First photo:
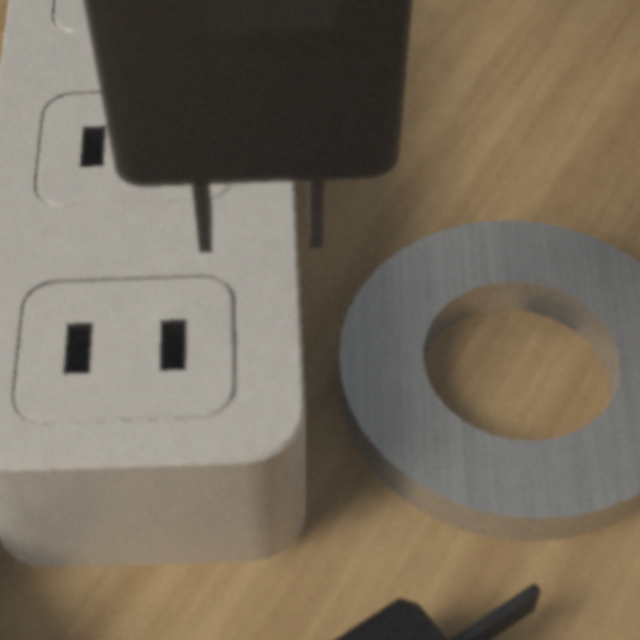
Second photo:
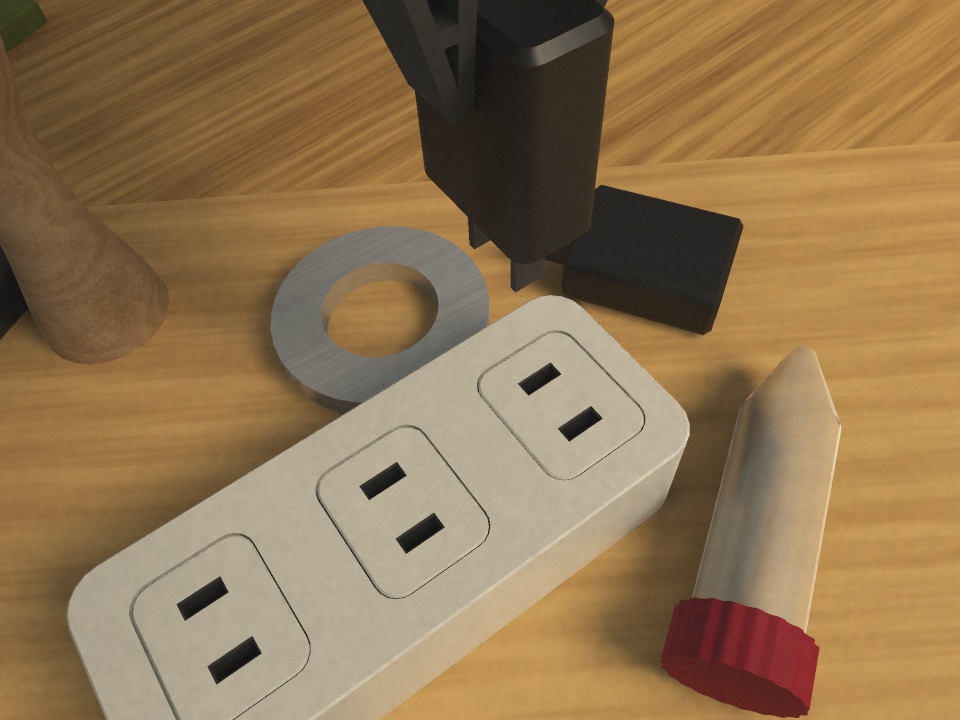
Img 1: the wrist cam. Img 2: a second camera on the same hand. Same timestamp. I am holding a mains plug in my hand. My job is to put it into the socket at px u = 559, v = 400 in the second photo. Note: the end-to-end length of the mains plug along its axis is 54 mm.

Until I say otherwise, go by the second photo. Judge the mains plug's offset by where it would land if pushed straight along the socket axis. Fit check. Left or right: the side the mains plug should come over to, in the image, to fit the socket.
Right
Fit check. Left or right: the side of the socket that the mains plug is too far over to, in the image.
Left
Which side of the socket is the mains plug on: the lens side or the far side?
the far side
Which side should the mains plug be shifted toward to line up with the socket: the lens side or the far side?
the lens side
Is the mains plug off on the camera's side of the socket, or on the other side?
the other side
